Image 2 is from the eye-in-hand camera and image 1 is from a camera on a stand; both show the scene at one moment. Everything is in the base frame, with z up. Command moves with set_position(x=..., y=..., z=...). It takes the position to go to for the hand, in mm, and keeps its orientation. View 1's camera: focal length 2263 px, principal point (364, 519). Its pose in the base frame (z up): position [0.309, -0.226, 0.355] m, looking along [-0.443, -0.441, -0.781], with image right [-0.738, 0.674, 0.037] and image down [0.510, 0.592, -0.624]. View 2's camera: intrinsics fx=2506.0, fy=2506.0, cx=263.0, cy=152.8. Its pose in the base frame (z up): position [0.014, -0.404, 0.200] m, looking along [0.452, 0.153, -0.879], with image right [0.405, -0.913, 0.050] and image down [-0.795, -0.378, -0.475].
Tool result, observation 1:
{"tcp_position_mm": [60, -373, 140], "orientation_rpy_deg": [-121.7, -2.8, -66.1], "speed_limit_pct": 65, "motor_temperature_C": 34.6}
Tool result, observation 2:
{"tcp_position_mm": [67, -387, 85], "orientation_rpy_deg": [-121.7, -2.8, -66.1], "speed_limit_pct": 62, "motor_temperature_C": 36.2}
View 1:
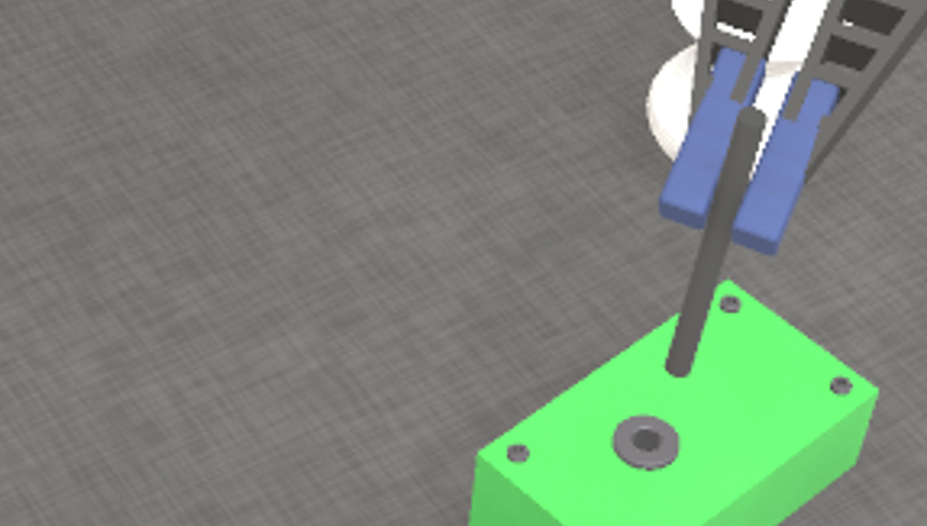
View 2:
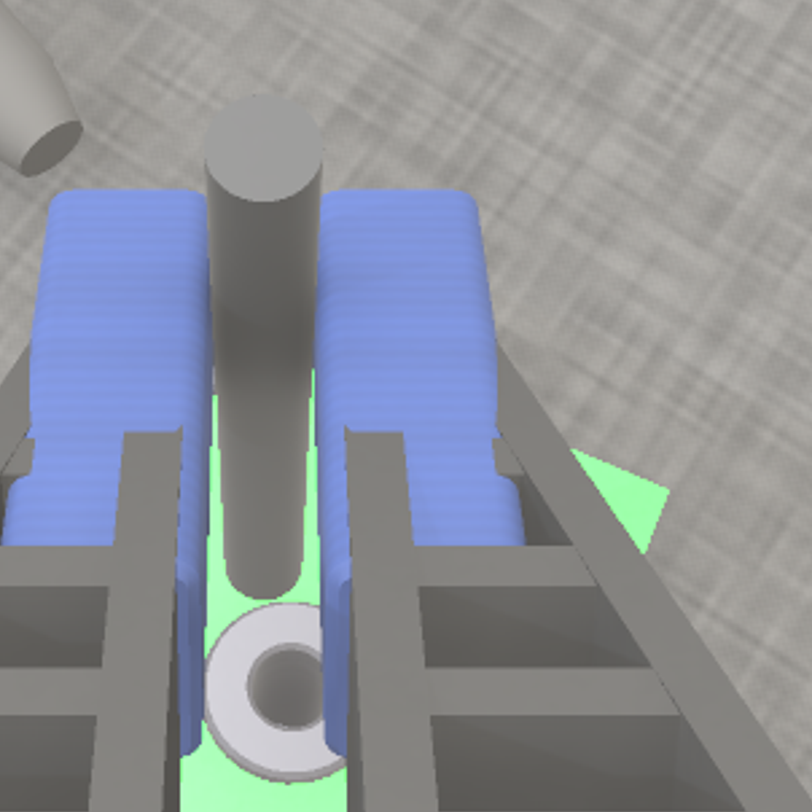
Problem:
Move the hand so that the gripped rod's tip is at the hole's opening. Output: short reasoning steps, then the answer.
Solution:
Now at [67, -387, 85]
Move by [0, -3, -23]
x: 67 + 0 = 67
y: -387 - 3 = -390
z: 85 - 23 = 62
=> set_position(x=67, y=-390, z=62)
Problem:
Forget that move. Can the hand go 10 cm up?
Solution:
set_position(x=67, y=-387, z=185)
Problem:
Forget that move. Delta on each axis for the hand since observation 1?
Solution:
[7, -14, -55]
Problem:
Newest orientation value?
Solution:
[-121.7, -2.8, -66.1]
